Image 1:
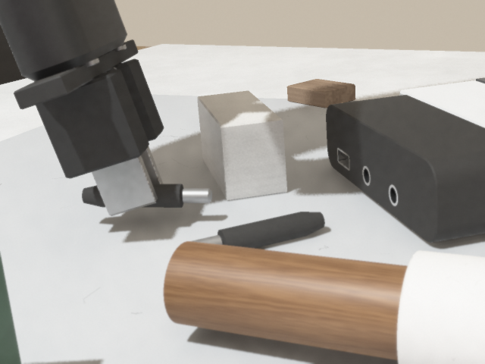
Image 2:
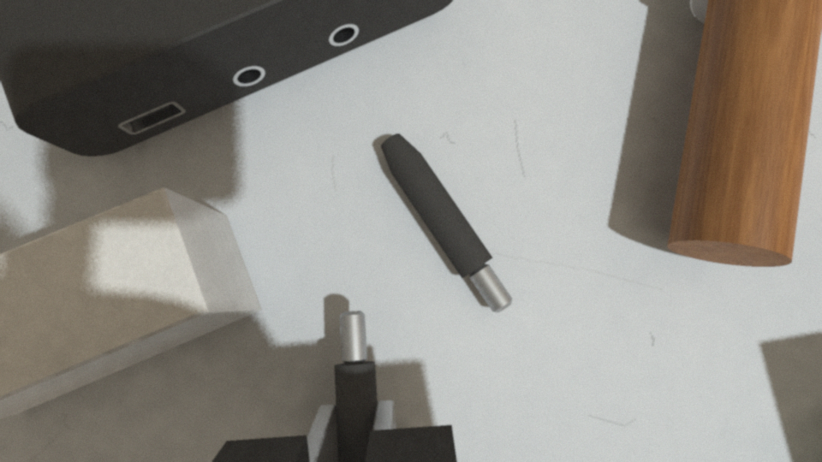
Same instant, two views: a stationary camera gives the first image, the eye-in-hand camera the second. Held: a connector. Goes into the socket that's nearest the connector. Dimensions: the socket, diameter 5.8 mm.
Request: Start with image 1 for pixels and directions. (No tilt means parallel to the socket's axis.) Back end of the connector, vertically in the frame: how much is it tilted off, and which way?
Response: 9°, up

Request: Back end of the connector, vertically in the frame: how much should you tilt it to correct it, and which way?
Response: 9°, down

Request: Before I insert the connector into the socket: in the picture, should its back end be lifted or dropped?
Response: Dropped

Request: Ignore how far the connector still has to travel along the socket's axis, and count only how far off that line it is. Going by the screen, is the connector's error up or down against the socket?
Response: The error is up on the screen.

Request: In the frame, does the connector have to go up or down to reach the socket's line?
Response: It has to go down in the frame.

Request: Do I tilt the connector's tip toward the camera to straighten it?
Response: No.

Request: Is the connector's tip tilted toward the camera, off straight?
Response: Yes.

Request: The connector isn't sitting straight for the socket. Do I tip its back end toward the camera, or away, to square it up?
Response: Toward
